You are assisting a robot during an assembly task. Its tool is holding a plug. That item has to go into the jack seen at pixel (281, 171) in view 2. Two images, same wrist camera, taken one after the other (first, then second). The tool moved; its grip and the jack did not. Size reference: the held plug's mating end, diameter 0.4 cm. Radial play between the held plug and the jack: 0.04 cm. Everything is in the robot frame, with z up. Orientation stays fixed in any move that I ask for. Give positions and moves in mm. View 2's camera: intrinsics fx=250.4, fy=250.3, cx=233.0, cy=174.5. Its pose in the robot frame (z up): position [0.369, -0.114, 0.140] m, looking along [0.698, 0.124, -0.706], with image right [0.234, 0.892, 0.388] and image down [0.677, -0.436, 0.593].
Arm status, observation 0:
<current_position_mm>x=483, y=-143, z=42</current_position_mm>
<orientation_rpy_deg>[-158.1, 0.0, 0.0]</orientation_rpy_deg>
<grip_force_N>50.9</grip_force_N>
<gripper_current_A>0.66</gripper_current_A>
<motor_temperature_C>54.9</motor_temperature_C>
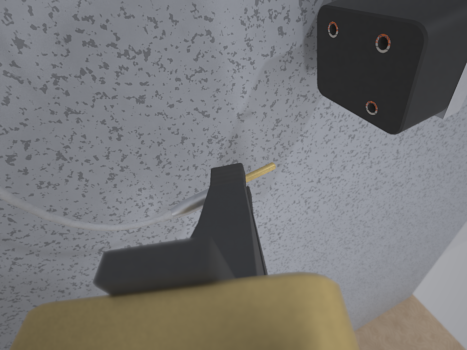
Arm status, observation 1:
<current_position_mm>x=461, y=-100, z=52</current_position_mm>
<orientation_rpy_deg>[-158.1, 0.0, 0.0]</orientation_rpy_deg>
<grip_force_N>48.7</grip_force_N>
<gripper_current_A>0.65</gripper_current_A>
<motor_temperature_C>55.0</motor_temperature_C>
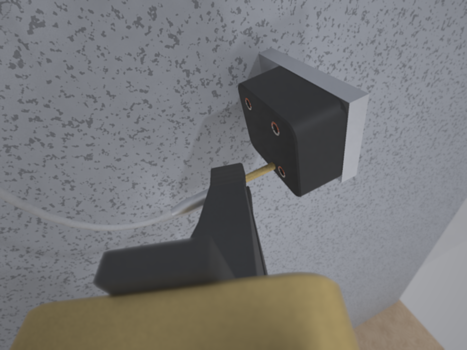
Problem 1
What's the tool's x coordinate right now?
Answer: 461 mm
